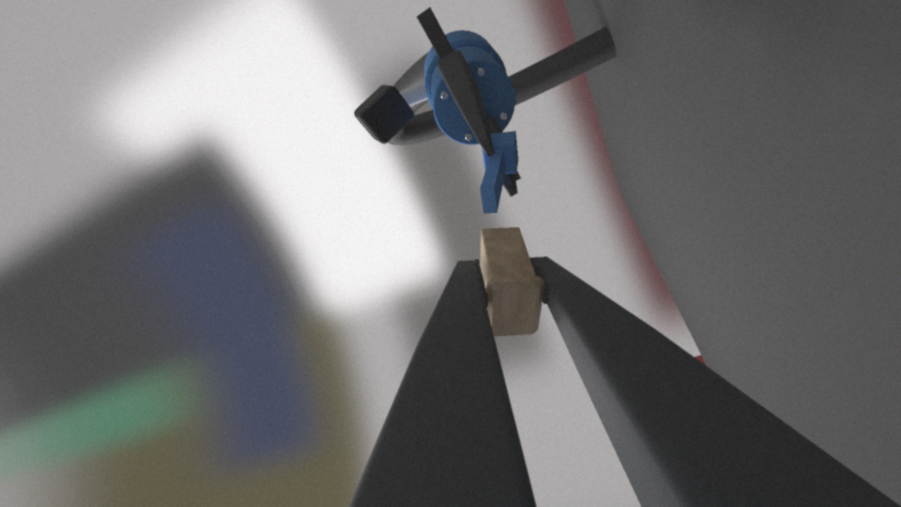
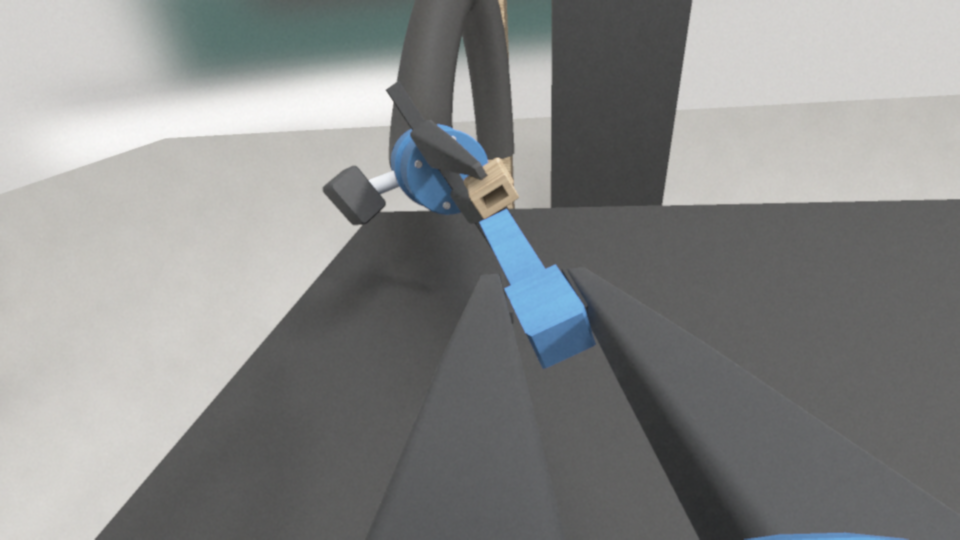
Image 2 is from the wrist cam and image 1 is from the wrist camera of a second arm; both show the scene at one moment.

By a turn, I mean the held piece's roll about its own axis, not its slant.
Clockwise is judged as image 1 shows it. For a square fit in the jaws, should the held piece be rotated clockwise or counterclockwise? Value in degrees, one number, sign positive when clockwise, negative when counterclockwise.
-19
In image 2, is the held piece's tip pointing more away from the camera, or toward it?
away
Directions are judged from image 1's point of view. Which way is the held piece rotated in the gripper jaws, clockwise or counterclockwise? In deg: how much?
clockwise, 19°
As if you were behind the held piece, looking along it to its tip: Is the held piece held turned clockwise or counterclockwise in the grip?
counterclockwise
